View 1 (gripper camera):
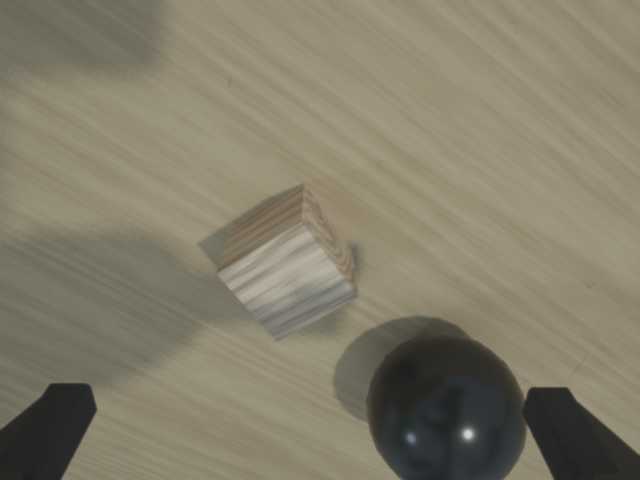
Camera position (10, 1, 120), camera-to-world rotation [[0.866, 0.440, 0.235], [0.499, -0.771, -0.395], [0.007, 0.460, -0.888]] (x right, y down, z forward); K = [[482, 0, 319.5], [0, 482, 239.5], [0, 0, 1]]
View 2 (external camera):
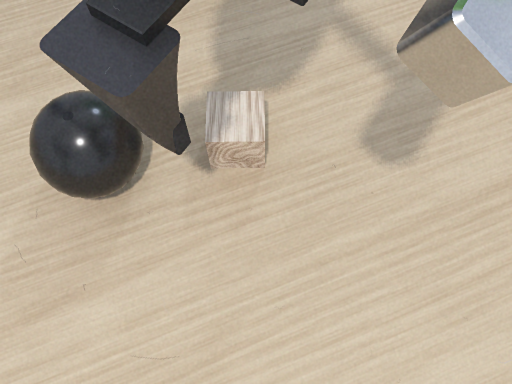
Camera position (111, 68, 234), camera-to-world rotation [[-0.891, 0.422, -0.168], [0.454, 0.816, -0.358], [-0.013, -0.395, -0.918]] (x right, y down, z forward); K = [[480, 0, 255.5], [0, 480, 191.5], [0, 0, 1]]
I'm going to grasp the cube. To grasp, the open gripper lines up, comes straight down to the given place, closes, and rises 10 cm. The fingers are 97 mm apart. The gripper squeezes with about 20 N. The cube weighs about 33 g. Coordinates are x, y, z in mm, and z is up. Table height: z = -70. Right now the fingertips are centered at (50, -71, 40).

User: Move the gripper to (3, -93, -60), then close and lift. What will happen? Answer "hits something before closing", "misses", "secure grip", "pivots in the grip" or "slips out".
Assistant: hits something before closing
